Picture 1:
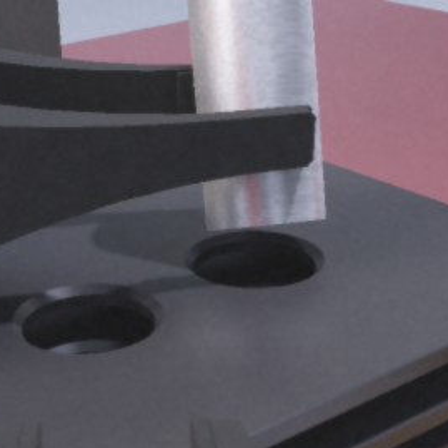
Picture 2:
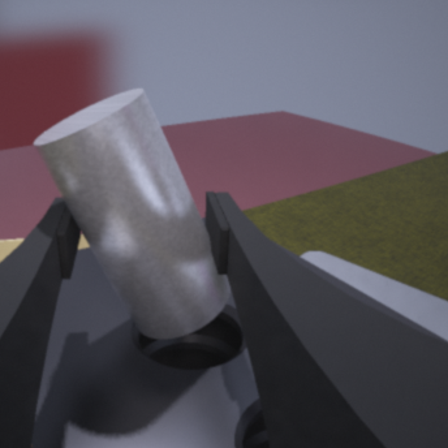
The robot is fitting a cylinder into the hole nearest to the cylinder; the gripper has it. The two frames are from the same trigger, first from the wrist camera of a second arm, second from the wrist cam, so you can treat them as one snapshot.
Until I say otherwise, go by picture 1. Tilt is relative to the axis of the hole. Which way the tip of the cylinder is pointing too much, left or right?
It points too much to the right.
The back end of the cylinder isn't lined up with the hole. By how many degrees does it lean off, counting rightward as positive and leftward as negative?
-6°
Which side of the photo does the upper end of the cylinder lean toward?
The left.
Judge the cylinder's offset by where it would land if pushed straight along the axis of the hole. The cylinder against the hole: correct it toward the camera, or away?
toward the camera
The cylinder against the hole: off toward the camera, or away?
away
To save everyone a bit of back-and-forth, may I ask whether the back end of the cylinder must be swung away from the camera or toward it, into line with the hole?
Toward
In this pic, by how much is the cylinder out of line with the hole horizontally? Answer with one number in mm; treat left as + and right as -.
-3 mm
